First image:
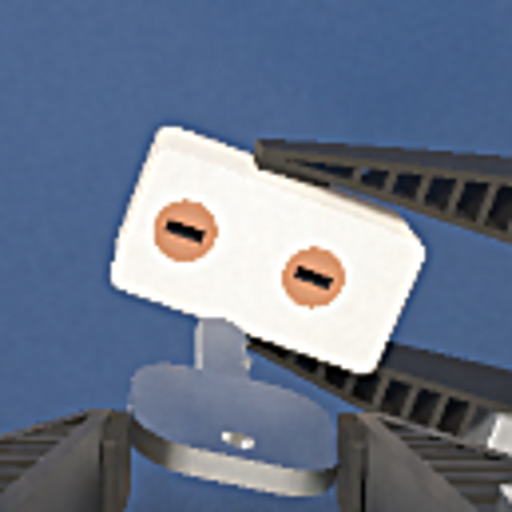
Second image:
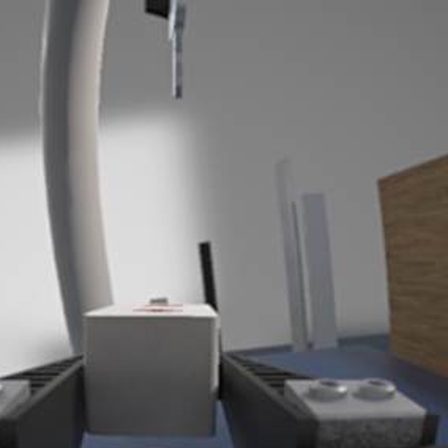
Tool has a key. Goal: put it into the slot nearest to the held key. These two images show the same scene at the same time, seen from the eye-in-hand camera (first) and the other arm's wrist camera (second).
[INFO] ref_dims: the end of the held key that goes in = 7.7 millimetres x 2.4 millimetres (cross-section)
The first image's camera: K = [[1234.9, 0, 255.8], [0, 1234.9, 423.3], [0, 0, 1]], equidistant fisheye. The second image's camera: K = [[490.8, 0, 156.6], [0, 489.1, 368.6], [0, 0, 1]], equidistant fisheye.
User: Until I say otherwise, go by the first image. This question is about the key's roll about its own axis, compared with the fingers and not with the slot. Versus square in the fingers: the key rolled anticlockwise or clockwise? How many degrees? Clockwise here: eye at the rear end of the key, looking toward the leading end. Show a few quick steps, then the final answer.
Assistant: Across its leading end, its midline runs from (214, 323) to (228, 326)
Square in the fingers, that would run from (214, 325) to (229, 325)
So it's rolled about 14° clockwise
Answer: 14° clockwise
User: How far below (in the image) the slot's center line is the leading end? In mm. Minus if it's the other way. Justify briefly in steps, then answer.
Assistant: Leading end at (221, 325), slot at (185, 231)
Gap along the axis ≈ 69.4 mm
Pushed straight in, it lands at (209, 216)
Its miss has a component of 14.7 px toward the top of the picture
Scale that way ≈ 4.68 px/mm
Offset = 14.7 / 4.68 = 3.1 mm
Answer: -3.1
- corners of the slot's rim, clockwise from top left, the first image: (168, 218), (206, 231), (201, 244), (164, 231)
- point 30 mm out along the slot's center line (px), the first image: (186, 272)
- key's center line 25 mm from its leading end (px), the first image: (228, 385)
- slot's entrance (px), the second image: (162, 305)
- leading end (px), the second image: (178, 97)
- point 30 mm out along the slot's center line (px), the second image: (163, 213)
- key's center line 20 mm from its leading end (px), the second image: (177, 45)
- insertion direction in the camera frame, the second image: [0.00, 0.98, 0.17]
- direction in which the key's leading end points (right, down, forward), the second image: [0.00, 0.98, 0.17]
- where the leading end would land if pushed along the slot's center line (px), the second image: (177, 306)
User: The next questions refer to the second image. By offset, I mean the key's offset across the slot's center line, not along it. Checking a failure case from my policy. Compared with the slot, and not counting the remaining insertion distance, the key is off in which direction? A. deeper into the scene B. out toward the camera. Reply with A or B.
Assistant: B
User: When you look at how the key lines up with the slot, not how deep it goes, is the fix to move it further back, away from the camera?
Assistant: Yes
